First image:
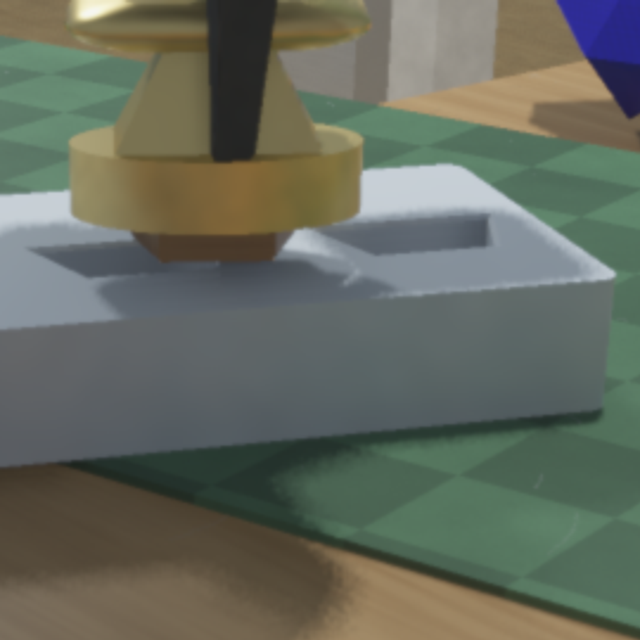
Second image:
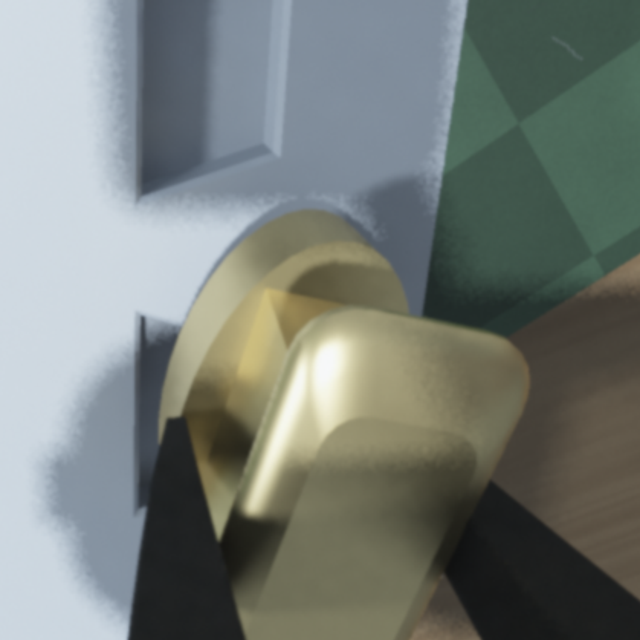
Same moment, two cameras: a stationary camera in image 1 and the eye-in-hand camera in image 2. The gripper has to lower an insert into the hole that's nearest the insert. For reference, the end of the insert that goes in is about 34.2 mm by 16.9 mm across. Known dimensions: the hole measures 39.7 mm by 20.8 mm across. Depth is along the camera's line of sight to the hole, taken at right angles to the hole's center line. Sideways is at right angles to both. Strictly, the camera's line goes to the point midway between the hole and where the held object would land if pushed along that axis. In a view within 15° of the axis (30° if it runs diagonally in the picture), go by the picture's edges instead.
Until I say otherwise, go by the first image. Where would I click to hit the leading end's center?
[215, 249]

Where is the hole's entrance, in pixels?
[139, 256]

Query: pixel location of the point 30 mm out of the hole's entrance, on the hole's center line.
[140, 109]

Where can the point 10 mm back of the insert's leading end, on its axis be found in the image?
[215, 200]

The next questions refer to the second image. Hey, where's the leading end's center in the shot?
[253, 356]

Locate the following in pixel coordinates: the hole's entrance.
[198, 418]

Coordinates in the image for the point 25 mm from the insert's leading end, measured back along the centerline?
[291, 438]

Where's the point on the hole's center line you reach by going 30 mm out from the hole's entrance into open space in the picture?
[227, 525]

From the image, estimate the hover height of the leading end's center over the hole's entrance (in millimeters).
3.0

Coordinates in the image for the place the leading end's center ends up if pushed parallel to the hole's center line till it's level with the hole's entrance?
[249, 348]

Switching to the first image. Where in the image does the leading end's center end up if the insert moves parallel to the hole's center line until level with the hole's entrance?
[214, 263]

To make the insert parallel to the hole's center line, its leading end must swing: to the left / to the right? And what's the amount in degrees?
0.6 degrees left

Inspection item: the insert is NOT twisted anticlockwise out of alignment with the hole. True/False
True

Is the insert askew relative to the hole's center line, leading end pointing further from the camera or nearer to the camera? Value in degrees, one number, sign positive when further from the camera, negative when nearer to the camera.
+1.2

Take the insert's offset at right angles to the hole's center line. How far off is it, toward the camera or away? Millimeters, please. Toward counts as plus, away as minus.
+4.3 mm

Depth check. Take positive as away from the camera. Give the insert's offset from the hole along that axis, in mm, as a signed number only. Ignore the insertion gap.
-4.3
